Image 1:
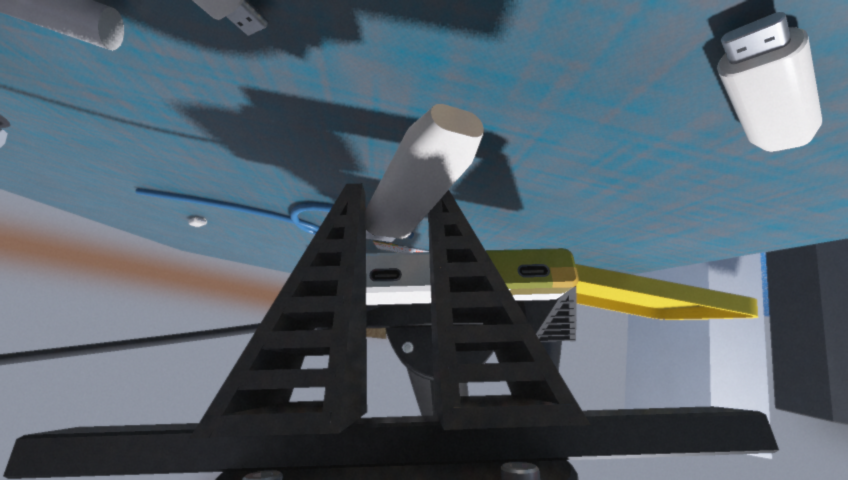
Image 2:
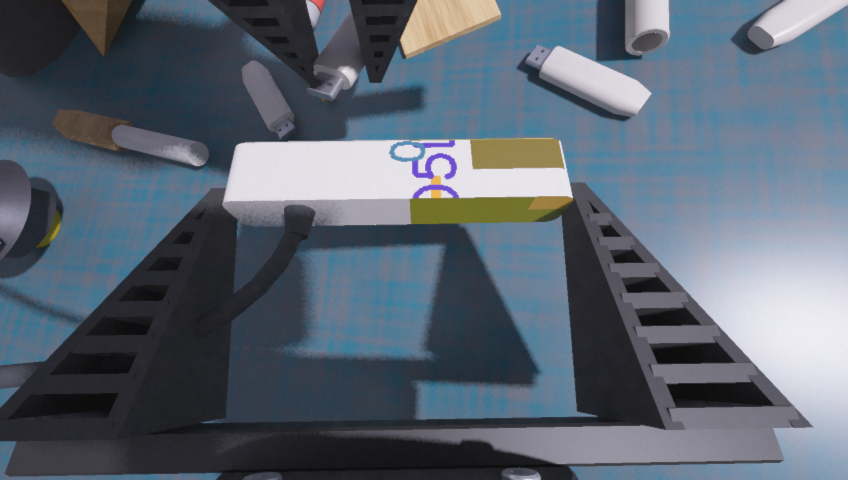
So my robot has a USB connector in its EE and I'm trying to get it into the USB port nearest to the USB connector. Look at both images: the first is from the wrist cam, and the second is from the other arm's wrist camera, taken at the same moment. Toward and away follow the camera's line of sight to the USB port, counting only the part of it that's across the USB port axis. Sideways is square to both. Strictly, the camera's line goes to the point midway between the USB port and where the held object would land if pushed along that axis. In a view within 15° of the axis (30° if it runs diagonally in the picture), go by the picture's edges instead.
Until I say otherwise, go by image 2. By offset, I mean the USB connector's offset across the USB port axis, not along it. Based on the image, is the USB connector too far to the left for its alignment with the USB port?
No

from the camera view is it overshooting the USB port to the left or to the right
to the right

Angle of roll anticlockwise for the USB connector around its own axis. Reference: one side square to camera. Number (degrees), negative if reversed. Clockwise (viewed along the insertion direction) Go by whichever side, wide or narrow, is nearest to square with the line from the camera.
-36

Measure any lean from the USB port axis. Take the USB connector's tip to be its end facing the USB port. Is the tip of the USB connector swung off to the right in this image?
No.

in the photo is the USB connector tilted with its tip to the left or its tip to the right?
left

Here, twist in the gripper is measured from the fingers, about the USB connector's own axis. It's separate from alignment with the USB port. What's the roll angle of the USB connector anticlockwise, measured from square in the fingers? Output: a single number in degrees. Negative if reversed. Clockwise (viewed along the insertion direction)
0

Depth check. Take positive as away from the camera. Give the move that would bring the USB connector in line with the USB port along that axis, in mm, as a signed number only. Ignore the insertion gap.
-3.1

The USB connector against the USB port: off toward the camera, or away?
away
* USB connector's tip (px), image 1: (378, 236)
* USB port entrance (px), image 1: (385, 274)
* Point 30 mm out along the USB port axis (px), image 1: (374, 233)
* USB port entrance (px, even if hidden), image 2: (307, 151)
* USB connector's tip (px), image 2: (319, 94)
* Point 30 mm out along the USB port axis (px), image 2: (319, 60)
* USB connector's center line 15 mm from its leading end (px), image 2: (343, 58)
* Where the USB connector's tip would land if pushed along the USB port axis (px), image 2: (311, 159)
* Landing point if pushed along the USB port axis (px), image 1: (385, 264)
